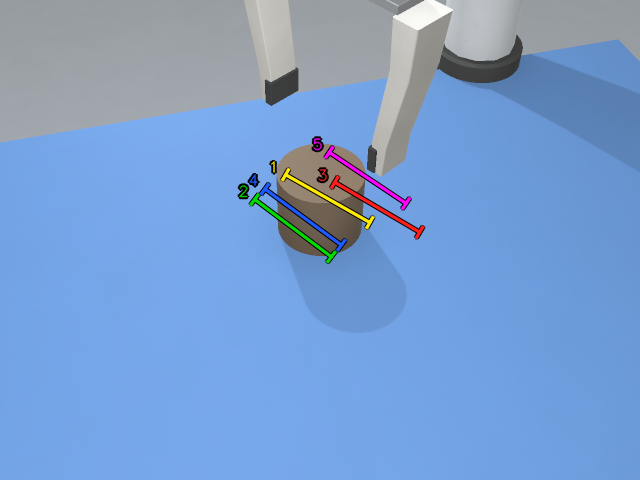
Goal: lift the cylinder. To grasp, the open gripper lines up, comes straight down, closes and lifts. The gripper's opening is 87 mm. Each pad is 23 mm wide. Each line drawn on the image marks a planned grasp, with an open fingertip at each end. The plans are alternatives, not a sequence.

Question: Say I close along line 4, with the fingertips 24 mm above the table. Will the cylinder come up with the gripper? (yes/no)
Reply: yes

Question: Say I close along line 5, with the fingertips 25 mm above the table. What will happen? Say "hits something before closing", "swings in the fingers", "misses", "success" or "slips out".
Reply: misses

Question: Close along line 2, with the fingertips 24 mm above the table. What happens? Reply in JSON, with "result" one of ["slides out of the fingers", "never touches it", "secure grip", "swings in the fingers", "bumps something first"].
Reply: {"result": "slides out of the fingers"}

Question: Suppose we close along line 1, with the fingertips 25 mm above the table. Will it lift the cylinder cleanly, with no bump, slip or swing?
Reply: Yes
